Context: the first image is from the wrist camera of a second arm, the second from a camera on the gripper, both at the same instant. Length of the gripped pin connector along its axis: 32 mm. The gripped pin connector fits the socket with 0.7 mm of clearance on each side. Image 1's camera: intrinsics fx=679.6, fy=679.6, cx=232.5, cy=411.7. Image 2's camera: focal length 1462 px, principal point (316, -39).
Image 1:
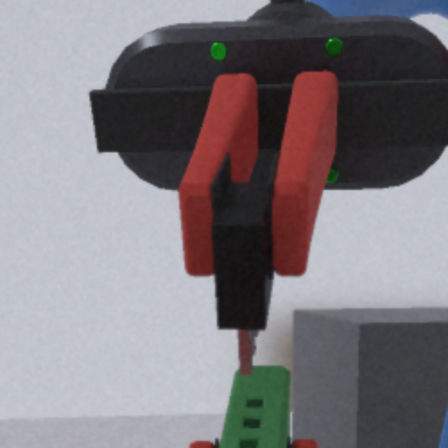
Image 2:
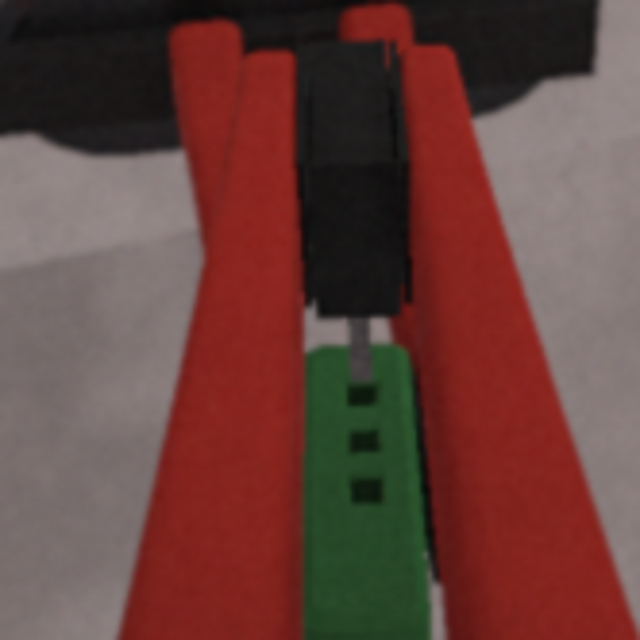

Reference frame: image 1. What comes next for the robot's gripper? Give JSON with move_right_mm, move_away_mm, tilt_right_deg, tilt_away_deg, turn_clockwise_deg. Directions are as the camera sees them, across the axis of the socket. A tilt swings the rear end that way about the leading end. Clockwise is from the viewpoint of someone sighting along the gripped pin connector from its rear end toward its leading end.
{"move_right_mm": 0.0, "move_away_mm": 0.0, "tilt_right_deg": 0, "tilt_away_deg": 0, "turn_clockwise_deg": 0}
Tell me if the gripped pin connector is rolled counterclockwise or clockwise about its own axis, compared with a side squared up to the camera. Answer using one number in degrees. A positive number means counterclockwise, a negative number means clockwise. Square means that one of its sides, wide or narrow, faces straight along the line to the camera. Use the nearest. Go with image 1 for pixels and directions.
-6
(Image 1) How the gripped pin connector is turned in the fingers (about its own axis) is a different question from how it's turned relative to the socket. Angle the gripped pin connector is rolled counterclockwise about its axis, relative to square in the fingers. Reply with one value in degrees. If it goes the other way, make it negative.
0
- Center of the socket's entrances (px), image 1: (252, 421)
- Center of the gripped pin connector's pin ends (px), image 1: (249, 352)
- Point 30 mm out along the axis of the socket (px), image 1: (247, 297)
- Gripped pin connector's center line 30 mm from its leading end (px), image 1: (244, 209)
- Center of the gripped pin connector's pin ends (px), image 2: (358, 326)
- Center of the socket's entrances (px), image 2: (363, 438)
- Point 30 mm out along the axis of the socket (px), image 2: (355, 241)
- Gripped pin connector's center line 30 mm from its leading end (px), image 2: (349, 109)
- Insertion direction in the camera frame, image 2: [0.05, 0.89, 0.44]
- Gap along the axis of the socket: 17.6 mm
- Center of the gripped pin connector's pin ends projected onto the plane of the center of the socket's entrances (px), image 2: (363, 438)
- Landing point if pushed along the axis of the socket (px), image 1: (252, 421)
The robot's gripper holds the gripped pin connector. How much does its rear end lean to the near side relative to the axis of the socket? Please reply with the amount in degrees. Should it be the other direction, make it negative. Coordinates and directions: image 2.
0
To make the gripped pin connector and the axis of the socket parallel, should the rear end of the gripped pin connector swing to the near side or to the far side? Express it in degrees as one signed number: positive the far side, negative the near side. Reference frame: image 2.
0
